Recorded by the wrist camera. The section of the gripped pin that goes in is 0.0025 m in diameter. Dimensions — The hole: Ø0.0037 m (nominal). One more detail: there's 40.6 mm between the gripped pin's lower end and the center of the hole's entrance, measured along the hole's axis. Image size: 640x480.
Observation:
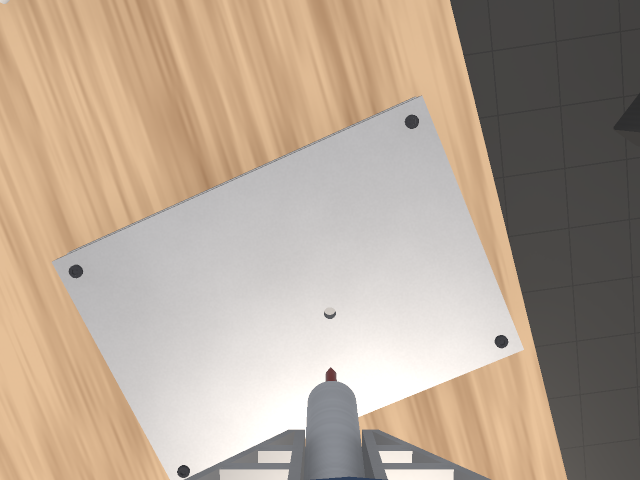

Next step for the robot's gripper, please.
It's lined up and straight, so push it straight in.
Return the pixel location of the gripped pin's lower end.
(330, 367)
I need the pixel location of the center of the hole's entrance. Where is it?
(329, 313)
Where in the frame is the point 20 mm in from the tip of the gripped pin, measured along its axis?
(332, 407)
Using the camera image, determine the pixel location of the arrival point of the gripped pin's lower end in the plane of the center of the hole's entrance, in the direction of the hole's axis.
(328, 314)
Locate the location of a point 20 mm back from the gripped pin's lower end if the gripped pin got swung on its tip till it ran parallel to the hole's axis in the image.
(332, 406)
